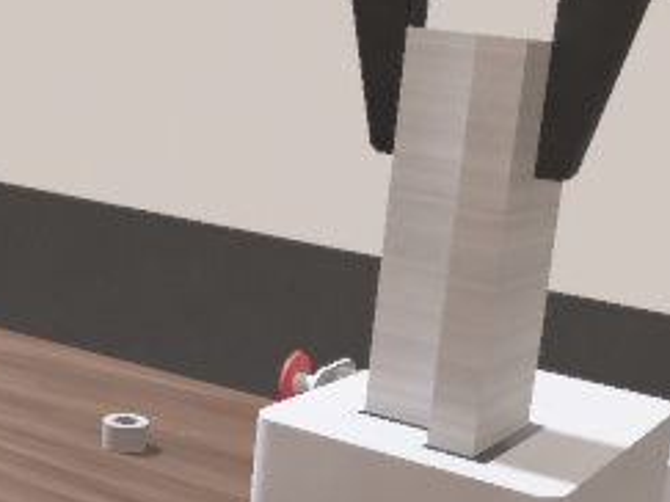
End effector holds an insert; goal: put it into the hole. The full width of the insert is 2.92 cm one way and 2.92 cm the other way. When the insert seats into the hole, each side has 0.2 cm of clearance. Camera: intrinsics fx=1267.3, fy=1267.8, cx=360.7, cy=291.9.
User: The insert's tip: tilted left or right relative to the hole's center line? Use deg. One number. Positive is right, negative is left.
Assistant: 0.1
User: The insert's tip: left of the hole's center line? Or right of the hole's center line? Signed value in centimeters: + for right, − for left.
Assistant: -0.14
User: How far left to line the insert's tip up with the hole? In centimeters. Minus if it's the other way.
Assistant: -0.14
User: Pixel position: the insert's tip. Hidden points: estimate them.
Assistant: (436, 422)
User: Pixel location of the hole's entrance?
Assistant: (443, 424)
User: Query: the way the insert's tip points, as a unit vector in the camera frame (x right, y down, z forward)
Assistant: [-0.11, 0.97, 0.20]
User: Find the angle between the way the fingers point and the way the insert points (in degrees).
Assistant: 0.1 degrees
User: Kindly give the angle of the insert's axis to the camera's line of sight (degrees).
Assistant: 72.8 degrees
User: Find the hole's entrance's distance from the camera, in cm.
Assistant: 26.2 cm
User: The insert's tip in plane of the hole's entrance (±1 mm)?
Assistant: Yes
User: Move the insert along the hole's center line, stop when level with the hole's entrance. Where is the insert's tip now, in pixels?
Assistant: (436, 423)
